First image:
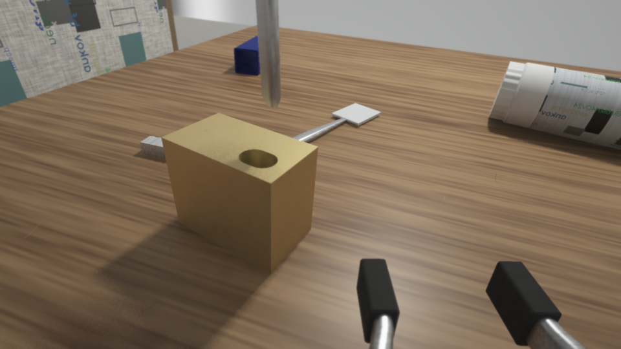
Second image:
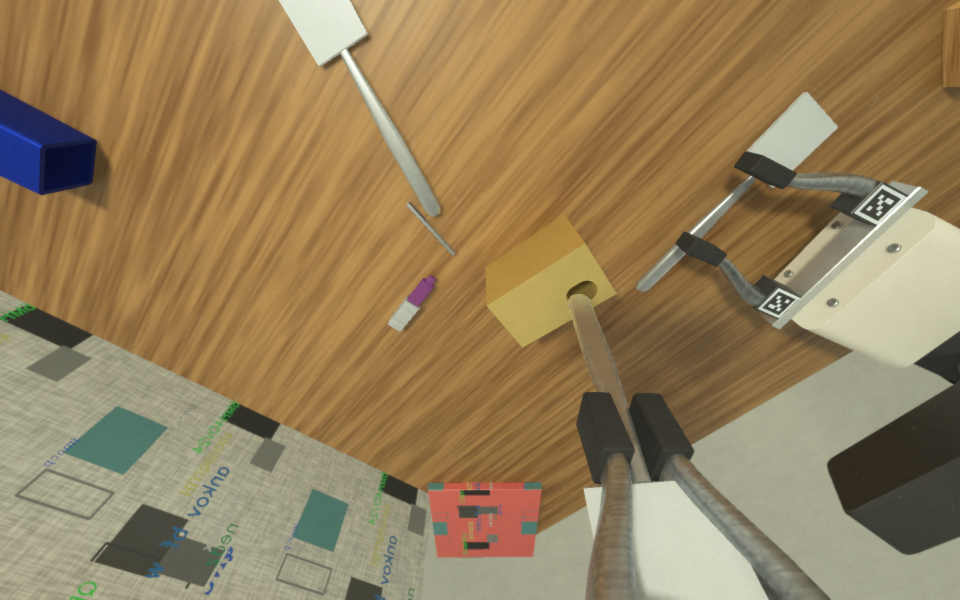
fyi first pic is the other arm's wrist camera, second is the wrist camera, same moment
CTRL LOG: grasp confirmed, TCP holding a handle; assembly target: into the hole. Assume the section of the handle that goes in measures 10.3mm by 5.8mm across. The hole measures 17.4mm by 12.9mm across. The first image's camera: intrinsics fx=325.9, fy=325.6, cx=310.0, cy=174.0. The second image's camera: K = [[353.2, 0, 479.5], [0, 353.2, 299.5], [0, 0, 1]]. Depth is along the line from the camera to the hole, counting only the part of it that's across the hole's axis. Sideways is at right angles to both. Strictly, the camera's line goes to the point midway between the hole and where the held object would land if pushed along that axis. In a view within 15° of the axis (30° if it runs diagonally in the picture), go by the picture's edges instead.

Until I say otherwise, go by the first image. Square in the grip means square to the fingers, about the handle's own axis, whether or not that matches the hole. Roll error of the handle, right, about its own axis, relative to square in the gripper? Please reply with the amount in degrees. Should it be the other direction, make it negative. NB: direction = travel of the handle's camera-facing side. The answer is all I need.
+15
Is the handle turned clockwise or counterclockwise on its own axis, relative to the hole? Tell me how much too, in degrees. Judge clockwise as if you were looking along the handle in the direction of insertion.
clockwise, 23°
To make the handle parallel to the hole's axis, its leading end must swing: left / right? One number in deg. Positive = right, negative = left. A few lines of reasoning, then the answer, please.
Leading end at [271, 105]
30 mm back along its center line: [268, 27]
If it were straight, that would be at [271, 28]
The difference has a component of 3.9 px left
At about 2.73 px/mm, that's 3.9 / 2.73 = 1.4 mm
Its tail end leans asin(1.4 / 30) = 3° that way, so its leading end points right
=> -3
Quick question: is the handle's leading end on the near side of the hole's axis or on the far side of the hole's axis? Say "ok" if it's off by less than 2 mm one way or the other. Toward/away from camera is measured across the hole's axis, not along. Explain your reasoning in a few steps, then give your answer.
The first image: leading end at [271, 105], hole at [258, 158]
The second image: leading end at [576, 297], hole at [581, 293]
Let g be the gap along the axis, d the offset away from the first image's camera, and s the offset to the right in the first image
s ≈ 6.0 mm
In the first image it looks 22.1 mm out along the axis: 0.86 g + 0.51 d - 0.01 s = 22.1
In the second image it looks 0.6 mm out along the axis: 0.54 g - 0.61 d - 0.58 s = 0.6
Solving: g = 19.5 mm, d = 10.6 mm
=> far side
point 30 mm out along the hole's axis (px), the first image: [256, 89]
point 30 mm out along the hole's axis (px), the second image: [597, 324]
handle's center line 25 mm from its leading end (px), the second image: [587, 328]
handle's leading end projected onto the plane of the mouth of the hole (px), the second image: [568, 279]
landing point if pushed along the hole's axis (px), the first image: [271, 146]
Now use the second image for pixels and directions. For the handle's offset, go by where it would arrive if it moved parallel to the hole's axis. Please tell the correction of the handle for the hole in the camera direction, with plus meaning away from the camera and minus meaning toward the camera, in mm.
+11.7 mm
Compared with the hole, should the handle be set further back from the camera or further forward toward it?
Further back
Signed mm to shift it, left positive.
-3.1 mm
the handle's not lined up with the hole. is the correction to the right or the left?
to the right
